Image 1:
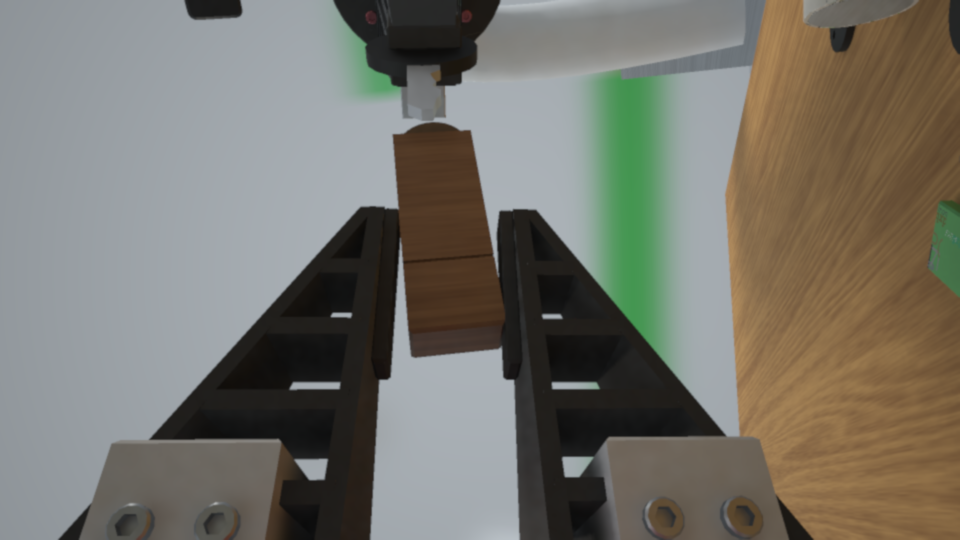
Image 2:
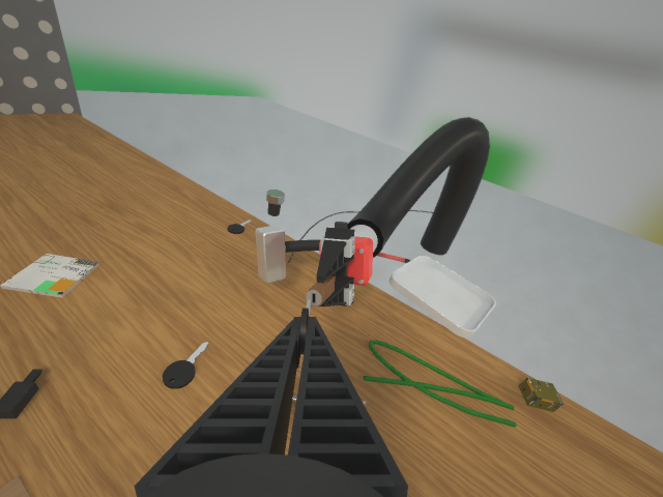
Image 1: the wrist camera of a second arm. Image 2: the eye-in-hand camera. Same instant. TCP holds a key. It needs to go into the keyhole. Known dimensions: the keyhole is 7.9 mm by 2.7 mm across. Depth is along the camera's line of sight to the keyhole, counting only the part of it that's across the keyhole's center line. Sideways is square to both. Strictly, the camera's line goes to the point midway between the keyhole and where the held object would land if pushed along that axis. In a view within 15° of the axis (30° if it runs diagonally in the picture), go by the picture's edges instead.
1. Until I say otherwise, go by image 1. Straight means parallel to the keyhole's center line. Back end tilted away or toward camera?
away
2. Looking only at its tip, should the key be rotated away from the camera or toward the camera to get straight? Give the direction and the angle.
Away from the camera, 19.5°
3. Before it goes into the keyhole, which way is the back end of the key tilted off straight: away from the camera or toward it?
The back end is tilted 19.5° away from the camera.
